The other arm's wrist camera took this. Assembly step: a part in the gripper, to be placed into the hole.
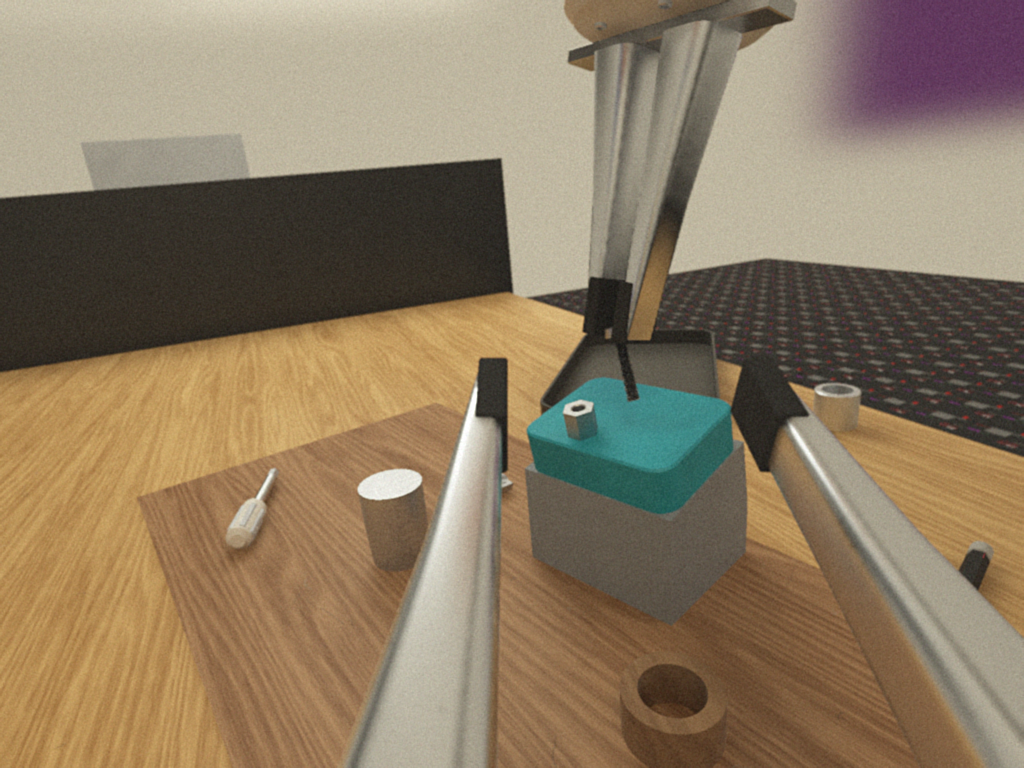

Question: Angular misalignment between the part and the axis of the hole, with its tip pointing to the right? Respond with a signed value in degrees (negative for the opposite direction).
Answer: 3

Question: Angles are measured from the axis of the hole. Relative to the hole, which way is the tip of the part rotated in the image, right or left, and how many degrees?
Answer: Right, 3 degrees

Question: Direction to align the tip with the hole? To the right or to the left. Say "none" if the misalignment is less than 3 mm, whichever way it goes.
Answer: Left

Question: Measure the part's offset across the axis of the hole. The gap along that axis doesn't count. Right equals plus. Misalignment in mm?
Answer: 25 mm

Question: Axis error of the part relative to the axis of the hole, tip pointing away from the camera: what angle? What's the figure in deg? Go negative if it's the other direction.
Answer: -22

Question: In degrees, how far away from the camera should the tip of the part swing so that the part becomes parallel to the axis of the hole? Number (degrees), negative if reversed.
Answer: 22

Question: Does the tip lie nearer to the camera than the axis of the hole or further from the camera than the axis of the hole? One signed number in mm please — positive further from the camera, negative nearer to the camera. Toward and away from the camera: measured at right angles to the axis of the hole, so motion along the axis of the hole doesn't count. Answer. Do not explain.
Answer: -10

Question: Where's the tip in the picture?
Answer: [633, 400]

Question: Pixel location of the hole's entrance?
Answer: [578, 407]

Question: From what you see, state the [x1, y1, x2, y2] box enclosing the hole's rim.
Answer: [571, 404, 585, 411]

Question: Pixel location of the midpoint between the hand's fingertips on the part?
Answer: [616, 337]

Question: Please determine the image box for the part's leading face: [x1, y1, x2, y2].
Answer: [627, 398, 640, 401]

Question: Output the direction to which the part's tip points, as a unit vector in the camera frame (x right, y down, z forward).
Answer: [0.24, 0.97, 0.05]

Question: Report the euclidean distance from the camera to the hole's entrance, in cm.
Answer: 28.3 cm

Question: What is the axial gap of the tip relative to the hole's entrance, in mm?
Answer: 5

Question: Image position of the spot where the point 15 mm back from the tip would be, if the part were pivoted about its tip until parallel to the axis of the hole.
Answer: [629, 370]

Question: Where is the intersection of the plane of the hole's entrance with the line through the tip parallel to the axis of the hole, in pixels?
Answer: [635, 409]
